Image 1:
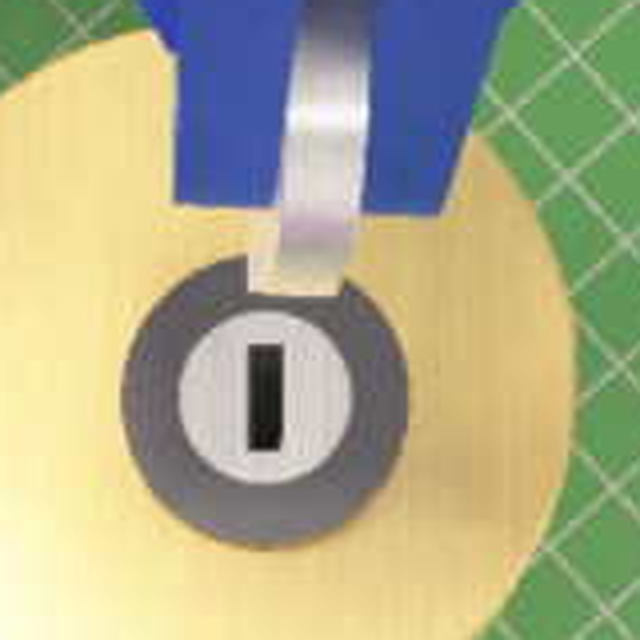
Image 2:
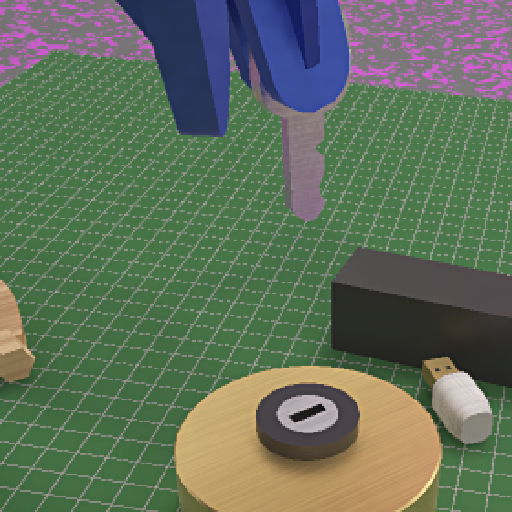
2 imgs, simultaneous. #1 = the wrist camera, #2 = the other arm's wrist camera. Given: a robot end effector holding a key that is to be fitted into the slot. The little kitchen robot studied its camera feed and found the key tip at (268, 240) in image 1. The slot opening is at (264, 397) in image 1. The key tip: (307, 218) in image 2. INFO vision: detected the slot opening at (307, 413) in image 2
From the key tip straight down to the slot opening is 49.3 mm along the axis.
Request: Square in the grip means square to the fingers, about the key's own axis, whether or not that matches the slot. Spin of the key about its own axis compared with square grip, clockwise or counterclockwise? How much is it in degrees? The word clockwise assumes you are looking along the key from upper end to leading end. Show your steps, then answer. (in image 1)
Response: Across its leading end, its midline runs from (247, 240) to (288, 241)
Square in the fingers, that would run from (247, 240) to (288, 241)
So it's rolled about 0°
Answer: 0 degrees
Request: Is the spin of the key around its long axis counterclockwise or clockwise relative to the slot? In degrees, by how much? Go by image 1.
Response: Clockwise, 1 degree
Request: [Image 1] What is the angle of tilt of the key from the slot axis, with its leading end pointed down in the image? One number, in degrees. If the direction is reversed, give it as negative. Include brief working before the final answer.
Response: Leading end at (268, 240)
30 mm back along its center line: (309, 81)
If it were straight, that would be at (254, 62)
The difference has a component of 18.9 px down in the image
At about 19.69 px/mm, that's 18.9 / 19.69 = 1.0 mm
Its upper end leans asin(1.0 / 30) = 2° that way, so its leading end points up in the image
Answer: -2
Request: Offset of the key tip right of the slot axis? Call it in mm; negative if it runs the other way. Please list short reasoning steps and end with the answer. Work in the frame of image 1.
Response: Leading end at (268, 240), slot at (264, 397)
Gap along the axis ≈ 49.3 mm
Pushed straight in, it lands at (281, 415)
Its miss has a component of 16.3 px right
Scale that way ≈ 11.75 px/mm
Offset = 16.3 / 11.75 = 1.4 mm
Answer: 1.4
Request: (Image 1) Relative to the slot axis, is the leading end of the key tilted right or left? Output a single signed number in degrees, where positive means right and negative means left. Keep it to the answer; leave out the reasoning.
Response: -5
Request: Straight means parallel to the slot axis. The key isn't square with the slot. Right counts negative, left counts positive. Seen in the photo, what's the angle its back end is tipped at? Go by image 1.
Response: -5°
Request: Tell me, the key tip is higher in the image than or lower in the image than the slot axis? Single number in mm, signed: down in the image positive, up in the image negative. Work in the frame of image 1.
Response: 1.6
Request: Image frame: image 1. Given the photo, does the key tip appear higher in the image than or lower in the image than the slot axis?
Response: Lower
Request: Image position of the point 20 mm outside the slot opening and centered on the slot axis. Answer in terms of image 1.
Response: (258, 336)
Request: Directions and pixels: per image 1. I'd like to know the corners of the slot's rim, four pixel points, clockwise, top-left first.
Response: (247, 343), (284, 344), (282, 451), (245, 451)
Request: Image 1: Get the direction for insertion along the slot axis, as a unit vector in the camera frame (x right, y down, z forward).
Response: [0.02, 0.01, 1.00]
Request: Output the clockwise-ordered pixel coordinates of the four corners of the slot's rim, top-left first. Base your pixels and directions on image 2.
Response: (288, 416), (320, 403), (327, 410), (295, 423)
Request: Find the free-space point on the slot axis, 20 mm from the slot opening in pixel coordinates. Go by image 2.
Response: (306, 342)
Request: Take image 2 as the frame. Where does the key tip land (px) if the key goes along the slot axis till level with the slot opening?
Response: (310, 408)
